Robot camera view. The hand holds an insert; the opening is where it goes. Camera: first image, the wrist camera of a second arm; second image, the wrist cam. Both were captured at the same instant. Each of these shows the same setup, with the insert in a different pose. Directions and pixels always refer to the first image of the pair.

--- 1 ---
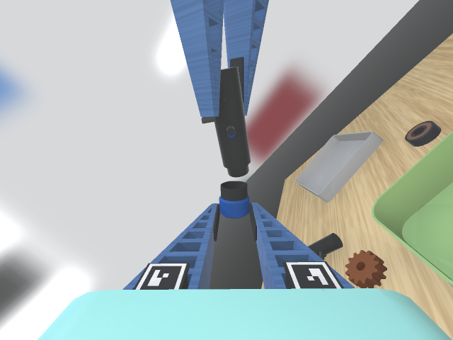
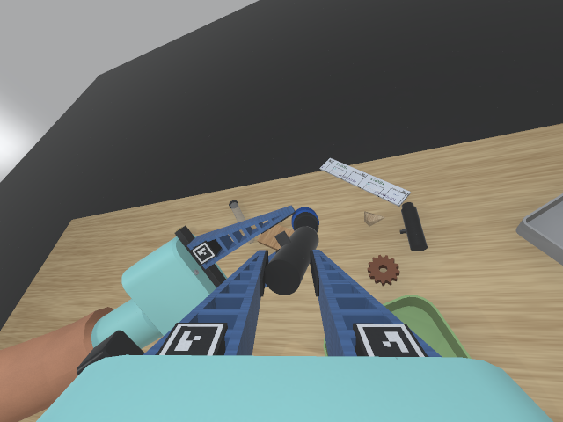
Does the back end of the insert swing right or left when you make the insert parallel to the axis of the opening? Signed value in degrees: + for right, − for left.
8
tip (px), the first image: (238, 172)
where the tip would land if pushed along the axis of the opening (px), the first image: (238, 185)
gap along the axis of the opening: 11.1 mm

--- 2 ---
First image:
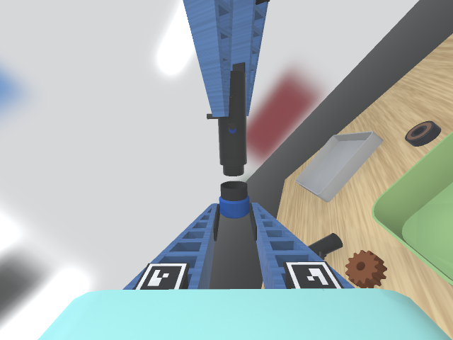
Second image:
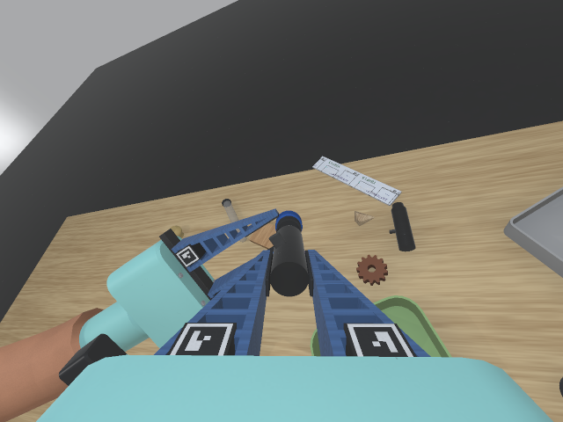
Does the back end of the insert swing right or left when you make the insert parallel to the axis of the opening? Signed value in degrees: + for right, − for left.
0
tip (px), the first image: (233, 173)
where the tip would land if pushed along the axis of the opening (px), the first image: (233, 184)
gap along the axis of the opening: 9.4 mm

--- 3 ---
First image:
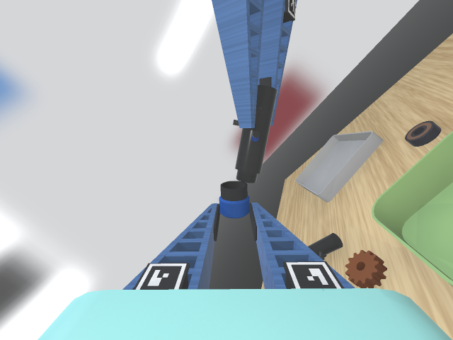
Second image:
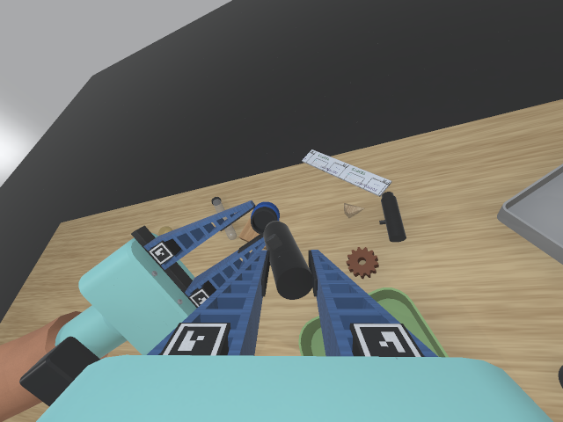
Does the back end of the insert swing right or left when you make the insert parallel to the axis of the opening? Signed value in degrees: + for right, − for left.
-11
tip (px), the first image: (245, 180)
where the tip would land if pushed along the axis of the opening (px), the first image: (245, 182)
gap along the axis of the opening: 2.0 mm

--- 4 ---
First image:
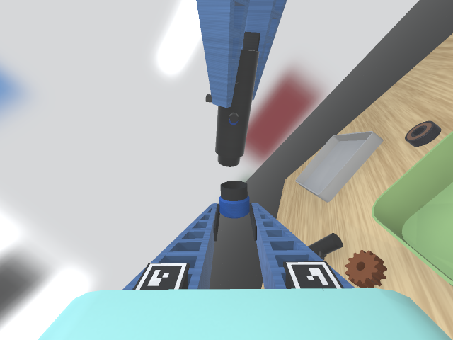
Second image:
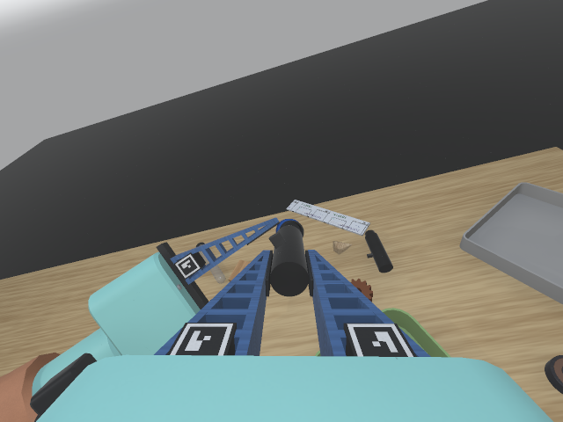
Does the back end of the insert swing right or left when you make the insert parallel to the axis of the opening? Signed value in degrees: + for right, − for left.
-7
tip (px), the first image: (228, 161)
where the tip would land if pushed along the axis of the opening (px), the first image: (229, 187)
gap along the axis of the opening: 20.5 mm

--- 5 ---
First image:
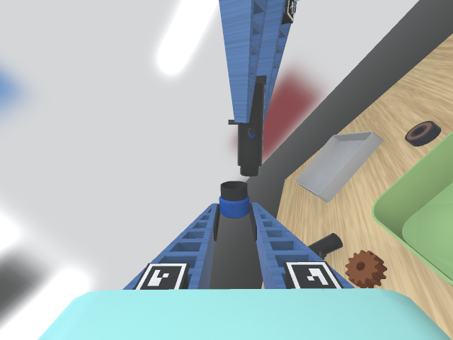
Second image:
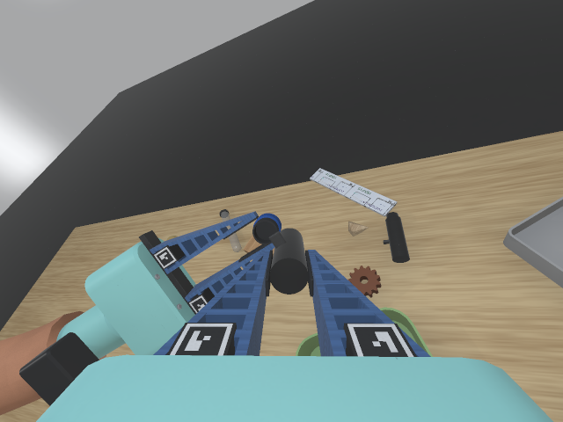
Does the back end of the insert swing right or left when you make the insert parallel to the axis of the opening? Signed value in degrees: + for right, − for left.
-2
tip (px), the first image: (249, 174)
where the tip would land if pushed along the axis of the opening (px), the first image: (249, 178)
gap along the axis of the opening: 4.0 mm
